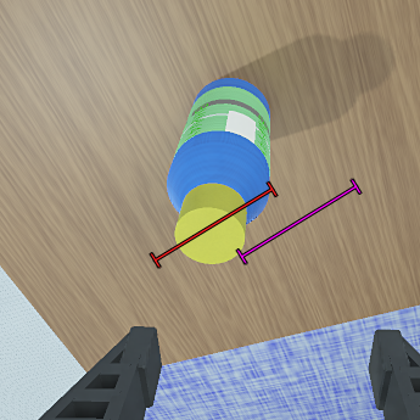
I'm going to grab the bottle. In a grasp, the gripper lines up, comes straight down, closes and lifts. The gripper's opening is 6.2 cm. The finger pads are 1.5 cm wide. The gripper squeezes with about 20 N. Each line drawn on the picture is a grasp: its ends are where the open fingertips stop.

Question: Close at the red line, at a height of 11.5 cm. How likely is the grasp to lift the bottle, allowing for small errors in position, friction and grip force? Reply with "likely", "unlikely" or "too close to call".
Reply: likely
